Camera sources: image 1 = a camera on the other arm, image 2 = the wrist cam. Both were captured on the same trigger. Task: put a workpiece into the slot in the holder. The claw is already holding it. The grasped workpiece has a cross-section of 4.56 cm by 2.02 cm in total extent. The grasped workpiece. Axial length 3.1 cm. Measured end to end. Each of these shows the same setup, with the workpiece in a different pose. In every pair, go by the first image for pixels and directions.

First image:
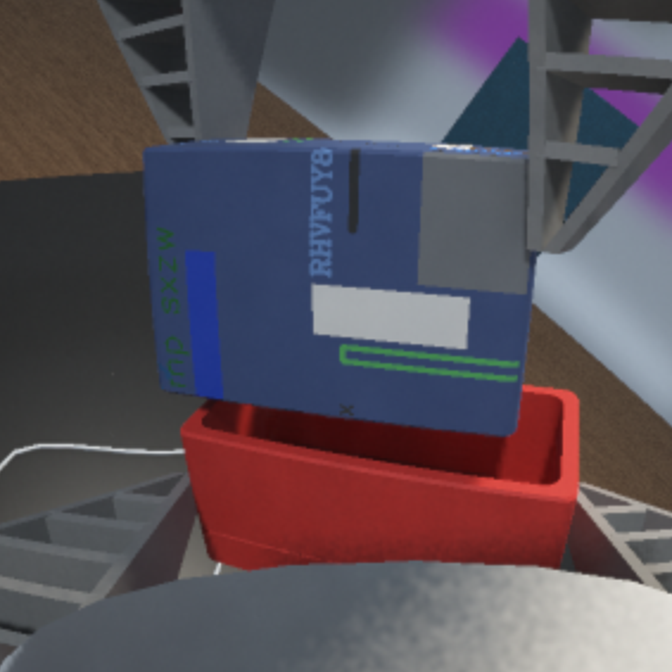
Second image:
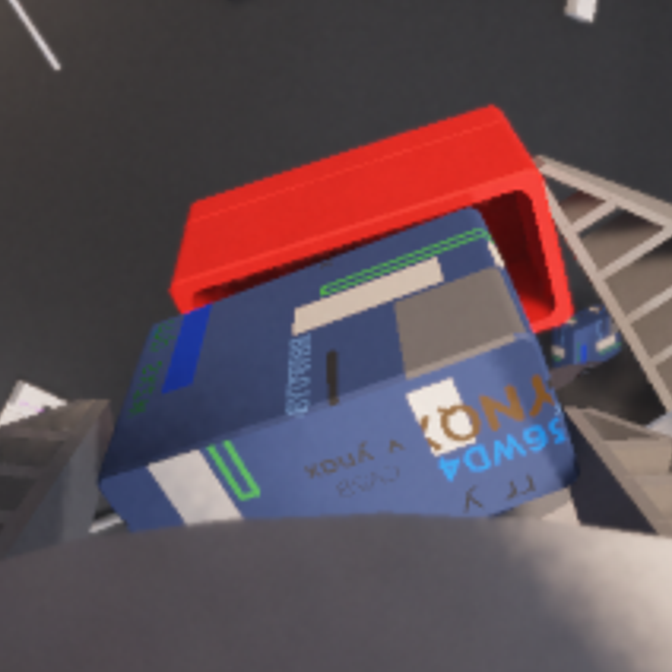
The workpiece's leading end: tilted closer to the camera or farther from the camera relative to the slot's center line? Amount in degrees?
Closer, 5°
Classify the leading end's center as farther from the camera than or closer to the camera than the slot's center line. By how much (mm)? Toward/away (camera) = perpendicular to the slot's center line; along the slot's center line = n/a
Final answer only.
Farther, 2.2 mm
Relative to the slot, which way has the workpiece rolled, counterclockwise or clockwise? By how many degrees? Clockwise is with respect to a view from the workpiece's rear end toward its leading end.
Counterclockwise, 3°
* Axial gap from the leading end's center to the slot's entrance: 3.4 mm

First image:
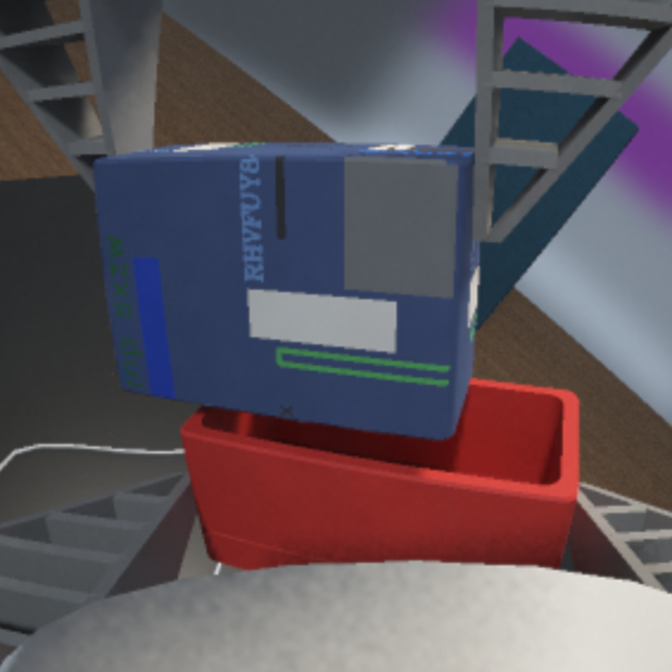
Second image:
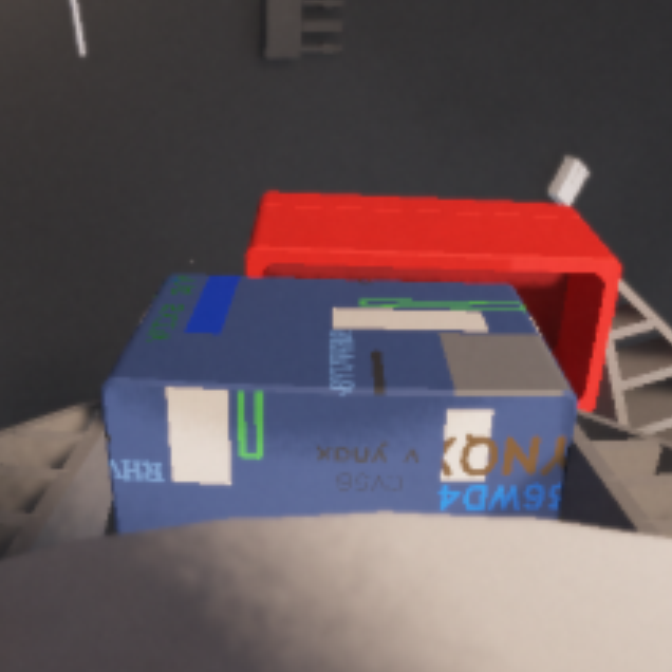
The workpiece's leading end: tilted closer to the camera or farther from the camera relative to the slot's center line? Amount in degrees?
Closer, 4°
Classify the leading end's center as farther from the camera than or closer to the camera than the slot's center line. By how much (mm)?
Farther, 3.8 mm
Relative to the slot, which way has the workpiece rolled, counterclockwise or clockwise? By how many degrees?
Counterclockwise, 1°
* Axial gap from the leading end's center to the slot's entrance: 2.9 mm

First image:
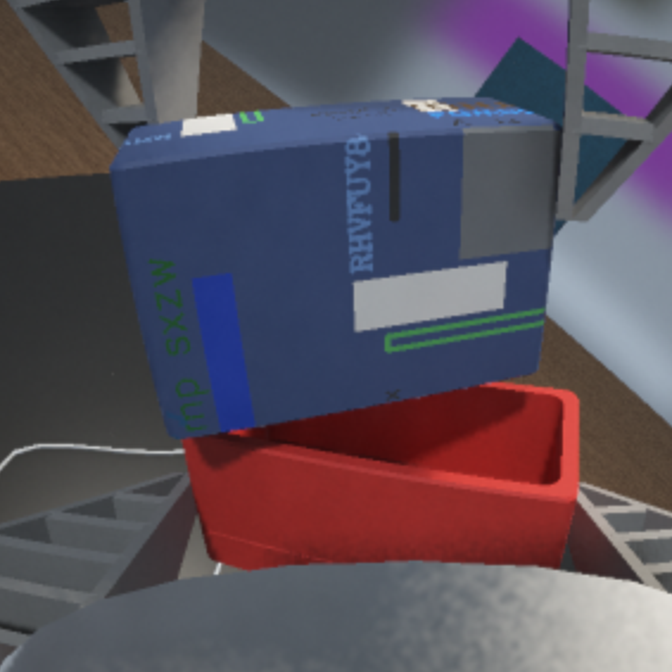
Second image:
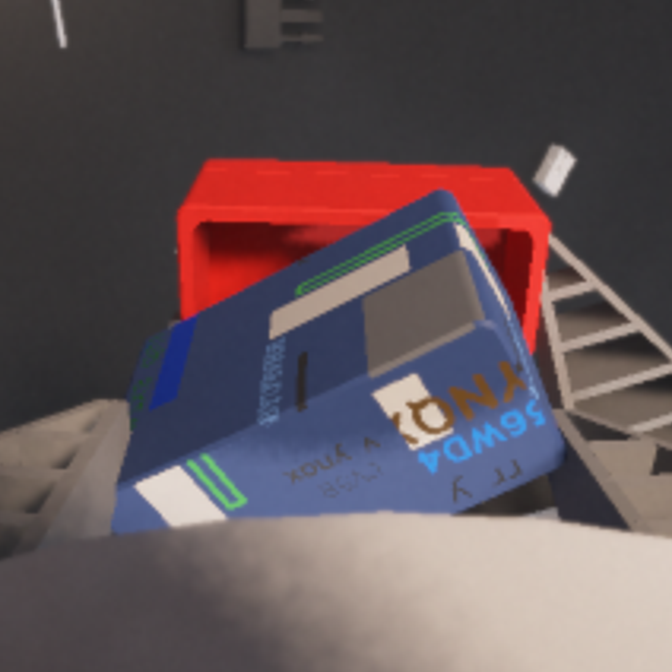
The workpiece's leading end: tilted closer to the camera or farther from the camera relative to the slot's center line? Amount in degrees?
Farther, 5°
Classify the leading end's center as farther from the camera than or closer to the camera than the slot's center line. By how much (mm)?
Farther, 0.4 mm
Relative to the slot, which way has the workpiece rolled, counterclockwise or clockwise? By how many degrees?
Counterclockwise, 32°
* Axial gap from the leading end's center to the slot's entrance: 7.2 mm

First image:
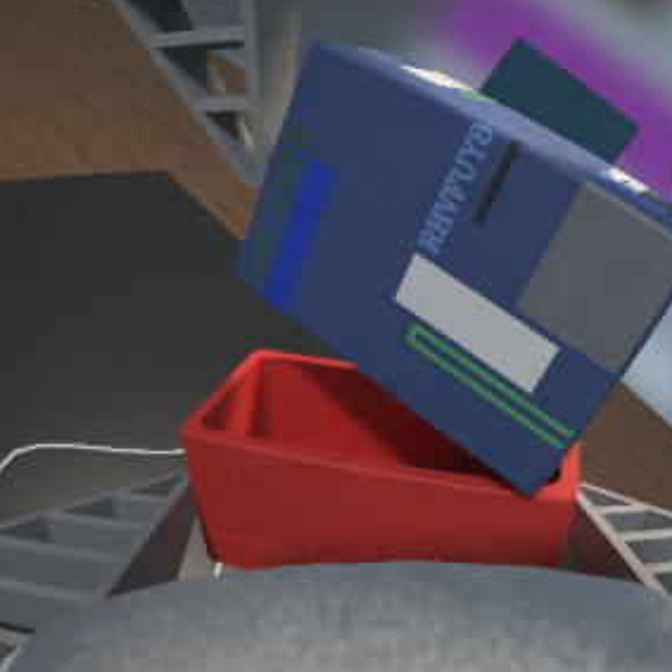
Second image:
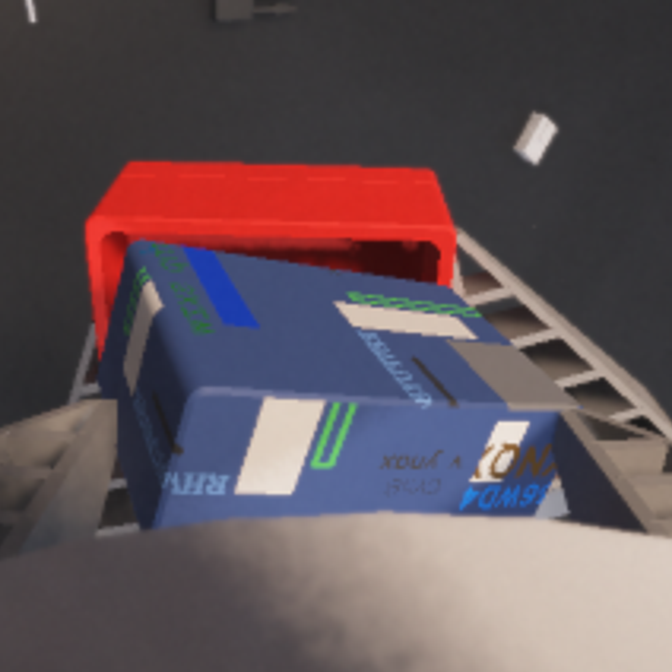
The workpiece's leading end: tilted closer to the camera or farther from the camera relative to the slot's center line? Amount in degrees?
Farther, 6°
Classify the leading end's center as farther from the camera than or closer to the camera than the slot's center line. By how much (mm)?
Farther, 0.1 mm
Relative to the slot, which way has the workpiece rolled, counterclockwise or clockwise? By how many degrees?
Clockwise, 17°
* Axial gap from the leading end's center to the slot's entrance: 9.1 mm

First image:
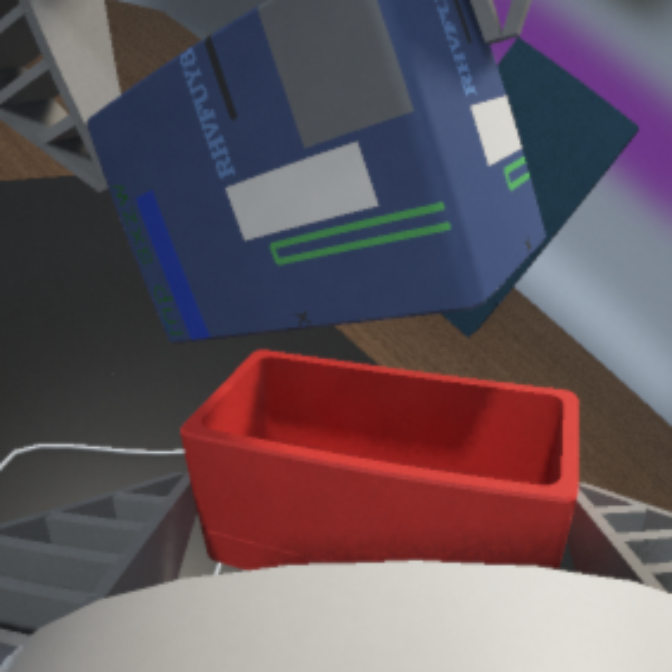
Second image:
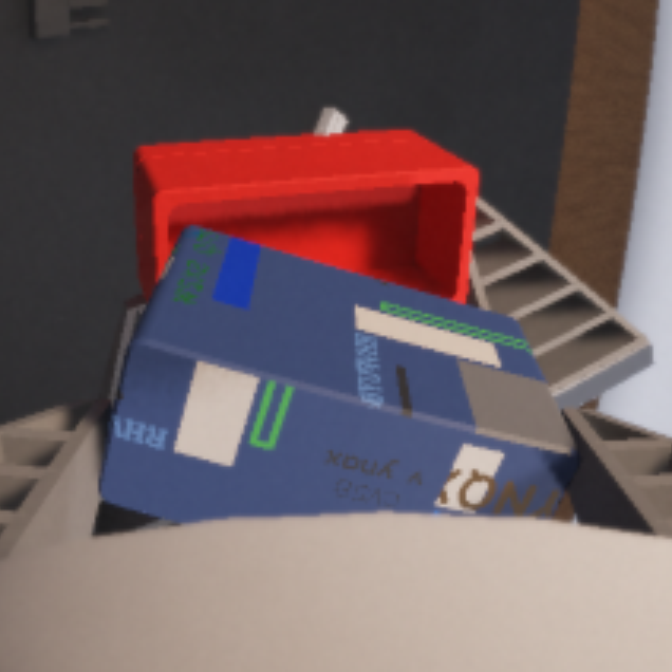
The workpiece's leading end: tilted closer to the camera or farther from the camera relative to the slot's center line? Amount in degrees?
Closer, 7°
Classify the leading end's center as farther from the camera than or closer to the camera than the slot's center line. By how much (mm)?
Closer, 2.2 mm
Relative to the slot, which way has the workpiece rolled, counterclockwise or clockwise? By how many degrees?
Clockwise, 16°
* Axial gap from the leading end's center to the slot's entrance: 17.6 mm

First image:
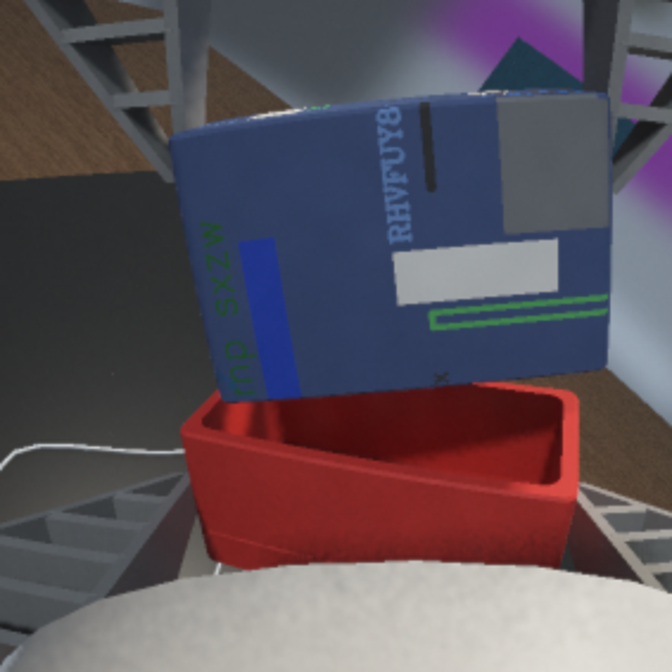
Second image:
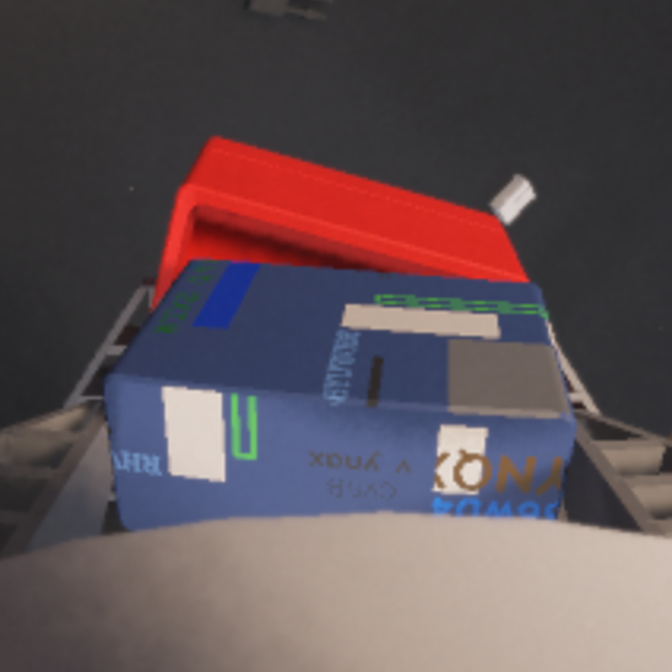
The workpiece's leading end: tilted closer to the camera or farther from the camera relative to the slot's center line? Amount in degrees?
Closer, 2°
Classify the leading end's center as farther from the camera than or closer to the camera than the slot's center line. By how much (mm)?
Farther, 0.6 mm
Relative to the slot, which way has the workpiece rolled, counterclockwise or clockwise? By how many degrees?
Counterclockwise, 15°
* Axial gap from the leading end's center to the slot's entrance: 8.7 mm
